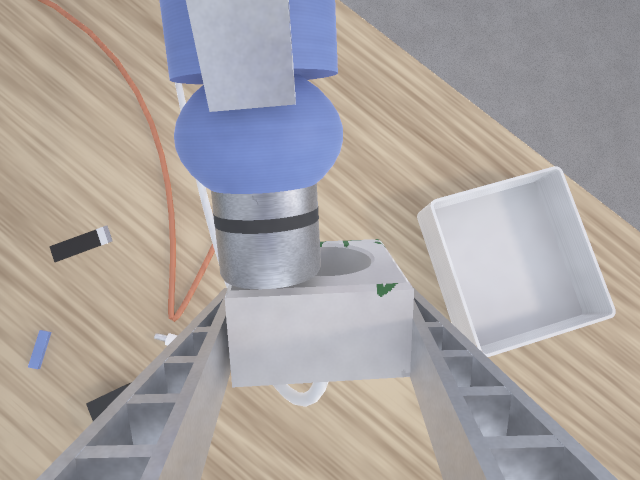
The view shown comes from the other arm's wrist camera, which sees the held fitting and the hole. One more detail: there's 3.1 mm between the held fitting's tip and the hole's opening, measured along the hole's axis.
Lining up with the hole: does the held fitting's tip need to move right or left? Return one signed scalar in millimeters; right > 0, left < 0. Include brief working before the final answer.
Tip at [271, 272], hole at [325, 258]
Gap along the axis ≈ 3.1 mm
Pushed straight in, it lands at [272, 283]
Its miss has a component of 53.6 px left
Scale that way ≈ 3.57 px/mm
Offset = 53.6 / 3.57 = 15.0 mm
Final answer: 15.0
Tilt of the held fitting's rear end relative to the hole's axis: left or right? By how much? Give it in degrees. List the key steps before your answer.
Tip at [271, 272]
30 mm back along its center line: [261, 154]
If it were straight, that would be at [265, 154]
The difference has a component of 3.8 px left
At about 4.17 px/mm, that's 3.8 / 4.17 = 0.9 mm
Its rear end leans asin(0.9 / 30) = 2° that way, so its tip points right
Final answer: left, 2°
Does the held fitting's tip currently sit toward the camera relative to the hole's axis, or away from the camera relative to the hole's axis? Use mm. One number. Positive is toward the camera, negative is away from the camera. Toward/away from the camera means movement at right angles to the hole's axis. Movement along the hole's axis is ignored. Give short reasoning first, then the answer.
Tip at [271, 272], hole at [325, 258]
Gap along the axis ≈ 3.1 mm
Pushed straight in, it lands at [272, 283]
Its miss has a component of 23.2 px toward the camera
Scale that way ≈ 1.26 px/mm
Offset = 23.2 / 1.26 = 18.4 mm
Final answer: 18.4
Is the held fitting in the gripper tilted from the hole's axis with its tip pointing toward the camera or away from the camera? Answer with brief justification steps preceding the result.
Tip at [271, 272]
30 mm back along its center line: [261, 154]
If it were straight, that would be at [265, 154]
The difference has a component of 0.6 px away from the camera
At about 0.56 px/mm, that's 0.6 / 0.56 = 1.1 mm
Its rear end leans asin(1.1 / 30) = 2° that way, so its tip points toward the camera
Final answer: toward
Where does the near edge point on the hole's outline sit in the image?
[328, 274]
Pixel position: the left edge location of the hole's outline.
[278, 259]
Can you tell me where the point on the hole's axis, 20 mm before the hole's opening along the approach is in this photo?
[324, 192]
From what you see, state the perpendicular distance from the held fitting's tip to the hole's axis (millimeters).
23.7 mm
